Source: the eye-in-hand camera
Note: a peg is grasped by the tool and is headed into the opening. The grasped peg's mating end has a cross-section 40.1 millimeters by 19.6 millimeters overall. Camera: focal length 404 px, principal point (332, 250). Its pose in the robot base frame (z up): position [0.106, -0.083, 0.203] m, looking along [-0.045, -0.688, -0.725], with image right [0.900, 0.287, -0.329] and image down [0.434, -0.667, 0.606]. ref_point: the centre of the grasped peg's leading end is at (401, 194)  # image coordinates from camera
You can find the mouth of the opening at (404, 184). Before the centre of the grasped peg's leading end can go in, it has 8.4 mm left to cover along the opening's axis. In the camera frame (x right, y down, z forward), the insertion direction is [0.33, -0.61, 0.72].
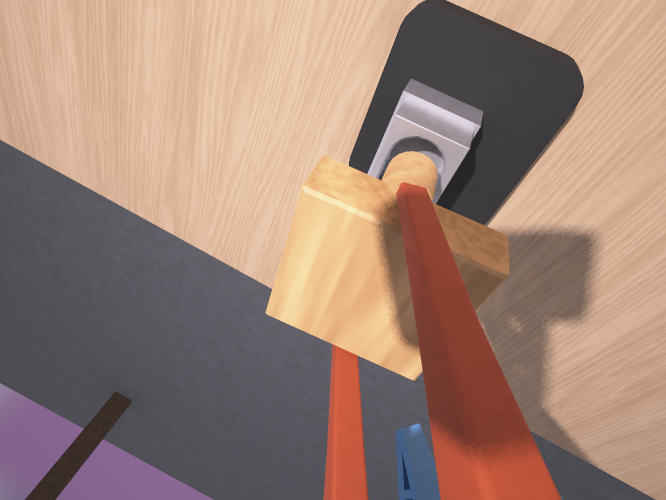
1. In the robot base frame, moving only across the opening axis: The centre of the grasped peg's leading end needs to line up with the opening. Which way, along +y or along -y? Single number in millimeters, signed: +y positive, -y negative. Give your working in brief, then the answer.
Move right ≈ -0.3 mm, along [1.00, 0.09, 0.00]
Move farther from the camera ≈ 0.5 mm, along [0.09, -1.00, 0.00]
y: -0.3 × 0.09 + 0.5 × -1.0 = -0.5 mm
Answer: -0.5

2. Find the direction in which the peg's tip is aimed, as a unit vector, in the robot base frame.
[-0.03, -0.01, -1.00]

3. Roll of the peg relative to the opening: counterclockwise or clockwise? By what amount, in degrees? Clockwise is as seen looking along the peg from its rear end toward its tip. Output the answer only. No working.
Counterclockwise, 1 degree

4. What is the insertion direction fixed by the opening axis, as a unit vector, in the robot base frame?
[0.00, 0.00, -1.00]

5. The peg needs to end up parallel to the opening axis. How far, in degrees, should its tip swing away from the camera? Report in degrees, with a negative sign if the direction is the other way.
0

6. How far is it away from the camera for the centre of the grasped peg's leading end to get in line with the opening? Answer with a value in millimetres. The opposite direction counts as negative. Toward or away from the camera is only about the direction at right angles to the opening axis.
0.5

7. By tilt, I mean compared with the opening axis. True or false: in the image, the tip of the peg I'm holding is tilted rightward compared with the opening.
False

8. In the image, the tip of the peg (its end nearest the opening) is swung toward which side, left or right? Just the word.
left

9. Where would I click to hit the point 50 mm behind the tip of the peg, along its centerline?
(374, 275)

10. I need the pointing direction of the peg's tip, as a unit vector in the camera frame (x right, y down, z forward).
[0.29, -0.61, 0.73]

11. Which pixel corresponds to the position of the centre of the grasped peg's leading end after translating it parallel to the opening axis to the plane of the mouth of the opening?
(405, 183)
